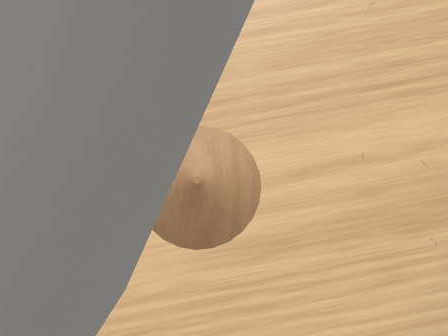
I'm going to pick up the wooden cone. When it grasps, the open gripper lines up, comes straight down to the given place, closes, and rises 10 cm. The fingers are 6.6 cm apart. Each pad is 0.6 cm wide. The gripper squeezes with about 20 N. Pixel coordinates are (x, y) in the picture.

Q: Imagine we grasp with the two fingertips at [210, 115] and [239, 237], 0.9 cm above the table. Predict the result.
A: It slips out as the fingers close.
